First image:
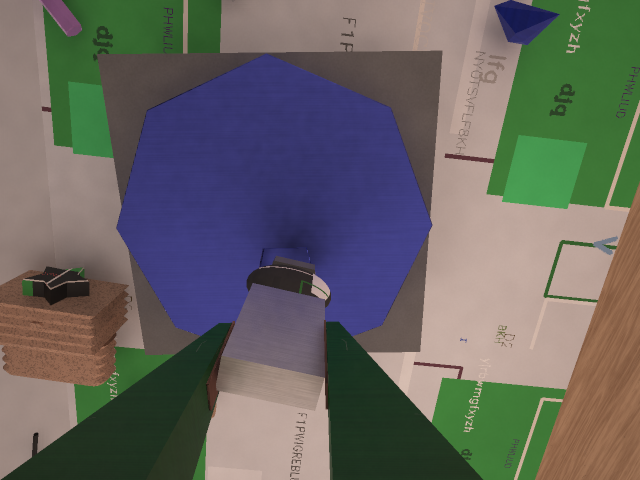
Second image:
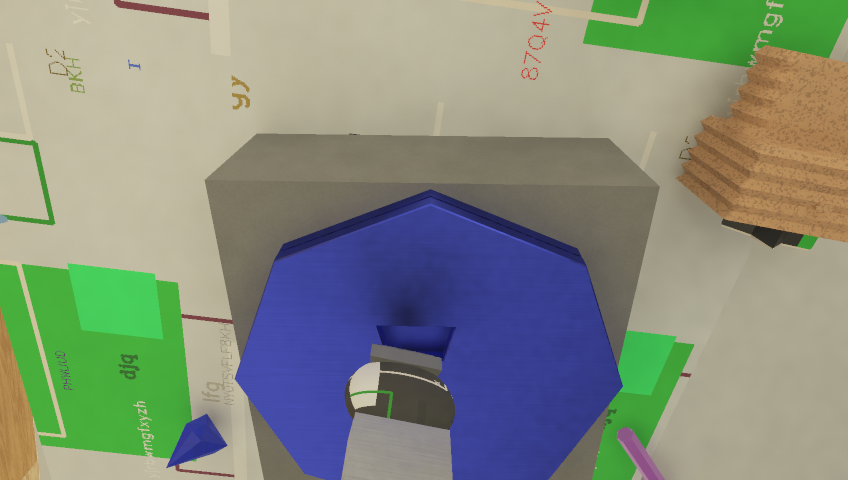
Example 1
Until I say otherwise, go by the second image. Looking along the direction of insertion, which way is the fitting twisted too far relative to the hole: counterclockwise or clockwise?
clockwise
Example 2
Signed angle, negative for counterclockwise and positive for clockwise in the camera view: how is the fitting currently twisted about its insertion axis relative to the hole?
14°
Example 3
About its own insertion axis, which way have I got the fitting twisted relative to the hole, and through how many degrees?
Clockwise, through 14 degrees.
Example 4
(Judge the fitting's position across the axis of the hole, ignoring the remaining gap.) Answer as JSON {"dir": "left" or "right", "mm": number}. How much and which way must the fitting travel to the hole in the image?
{"dir": "right", "mm": 3.8}
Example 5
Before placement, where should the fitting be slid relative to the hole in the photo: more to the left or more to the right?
It should be slid more to the right.
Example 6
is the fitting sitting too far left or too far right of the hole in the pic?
too far left
